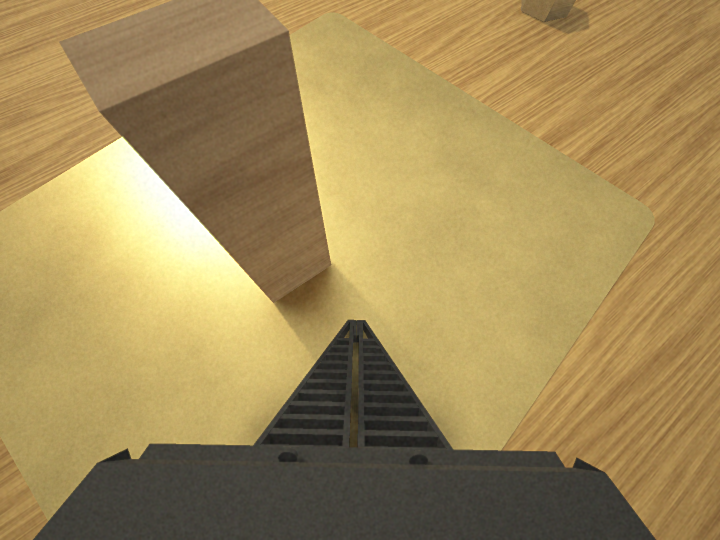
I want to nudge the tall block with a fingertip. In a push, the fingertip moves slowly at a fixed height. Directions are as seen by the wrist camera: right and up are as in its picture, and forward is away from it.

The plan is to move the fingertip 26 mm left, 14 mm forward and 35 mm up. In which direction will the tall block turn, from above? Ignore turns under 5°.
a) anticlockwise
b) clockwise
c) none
a

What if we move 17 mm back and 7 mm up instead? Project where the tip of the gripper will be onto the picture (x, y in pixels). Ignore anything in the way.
(356, 314)
